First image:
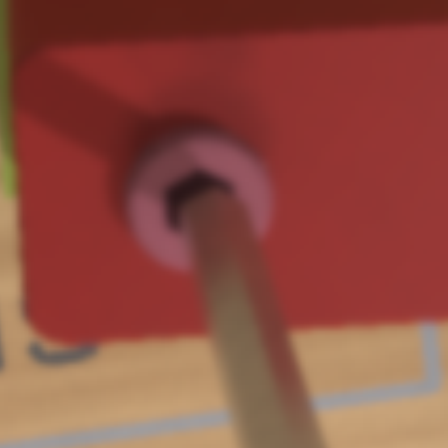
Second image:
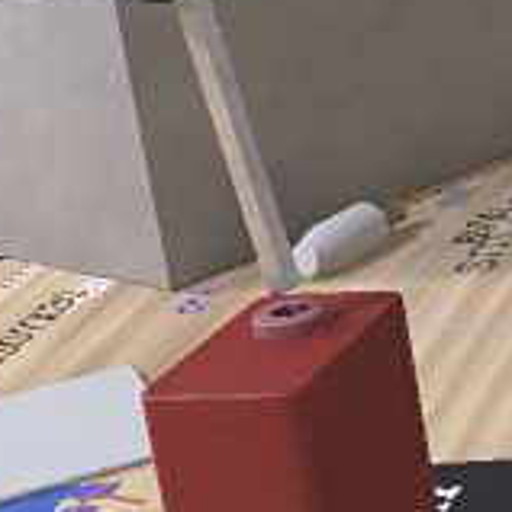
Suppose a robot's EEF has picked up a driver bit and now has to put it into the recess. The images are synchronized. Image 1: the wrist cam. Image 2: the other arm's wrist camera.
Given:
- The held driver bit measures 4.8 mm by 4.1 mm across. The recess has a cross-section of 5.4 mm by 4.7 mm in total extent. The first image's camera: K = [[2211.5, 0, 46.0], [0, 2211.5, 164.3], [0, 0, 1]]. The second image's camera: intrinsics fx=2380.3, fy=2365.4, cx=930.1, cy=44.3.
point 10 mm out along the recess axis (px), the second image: [276, 237]
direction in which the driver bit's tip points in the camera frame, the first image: [-0.07, -0.43, 0.90]
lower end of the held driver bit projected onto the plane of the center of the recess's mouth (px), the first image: [208, 201]
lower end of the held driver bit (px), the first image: [213, 218]
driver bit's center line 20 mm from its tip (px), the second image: [238, 144]
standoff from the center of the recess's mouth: 3.2 mm
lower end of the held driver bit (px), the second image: [285, 288]
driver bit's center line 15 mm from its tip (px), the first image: [247, 333]

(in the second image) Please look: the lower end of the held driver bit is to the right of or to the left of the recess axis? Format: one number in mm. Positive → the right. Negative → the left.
0.0
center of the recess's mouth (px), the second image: [289, 310]
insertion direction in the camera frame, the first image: [-0.03, -0.32, 0.95]

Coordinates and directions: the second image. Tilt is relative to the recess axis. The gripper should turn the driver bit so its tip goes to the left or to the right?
So the tip goes to the left.

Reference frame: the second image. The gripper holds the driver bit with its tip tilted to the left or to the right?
The tip is tilted to the right.
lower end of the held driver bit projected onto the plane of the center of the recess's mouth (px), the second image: [289, 311]
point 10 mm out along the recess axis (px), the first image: [215, 260]
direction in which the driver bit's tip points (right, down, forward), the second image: [0.23, 0.94, 0.25]
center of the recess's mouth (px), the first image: [200, 205]
